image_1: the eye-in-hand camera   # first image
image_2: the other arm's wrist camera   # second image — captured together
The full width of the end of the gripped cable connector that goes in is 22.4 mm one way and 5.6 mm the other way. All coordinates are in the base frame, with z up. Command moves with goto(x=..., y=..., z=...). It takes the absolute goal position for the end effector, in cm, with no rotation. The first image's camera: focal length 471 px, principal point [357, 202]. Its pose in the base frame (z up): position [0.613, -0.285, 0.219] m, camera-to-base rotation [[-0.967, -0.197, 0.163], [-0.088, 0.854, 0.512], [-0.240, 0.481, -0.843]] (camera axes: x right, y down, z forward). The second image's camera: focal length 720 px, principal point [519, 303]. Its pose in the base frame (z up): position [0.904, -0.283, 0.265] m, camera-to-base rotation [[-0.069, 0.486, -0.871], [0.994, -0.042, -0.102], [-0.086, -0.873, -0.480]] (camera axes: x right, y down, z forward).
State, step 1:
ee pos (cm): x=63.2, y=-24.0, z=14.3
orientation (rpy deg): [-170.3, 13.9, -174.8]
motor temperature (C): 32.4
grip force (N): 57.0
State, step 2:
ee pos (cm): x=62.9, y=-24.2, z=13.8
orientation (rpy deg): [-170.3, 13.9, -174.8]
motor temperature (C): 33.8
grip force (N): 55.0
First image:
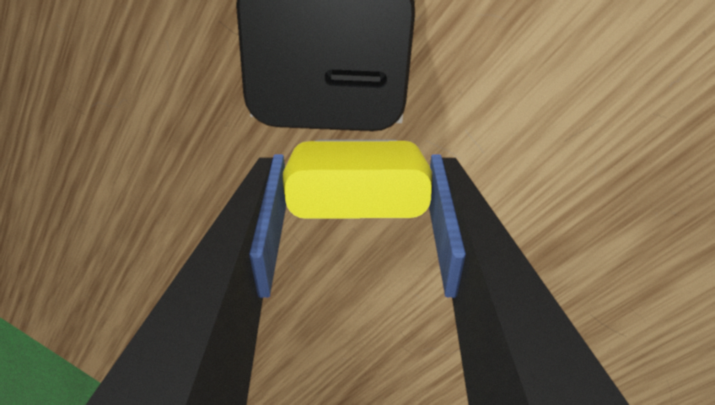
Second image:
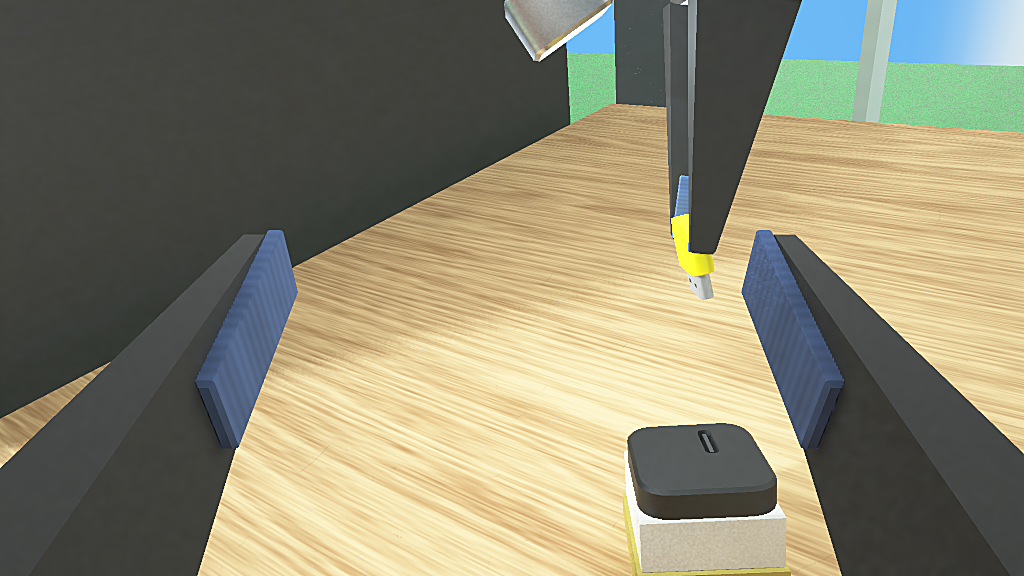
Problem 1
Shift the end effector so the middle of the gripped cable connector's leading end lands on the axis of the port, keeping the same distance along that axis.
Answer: goto(x=62.9, y=-24.0, z=13.8)
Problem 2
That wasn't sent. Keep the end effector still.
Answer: goto(x=62.9, y=-24.2, z=13.8)
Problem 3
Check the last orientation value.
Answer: [-170.3, 13.9, -174.8]
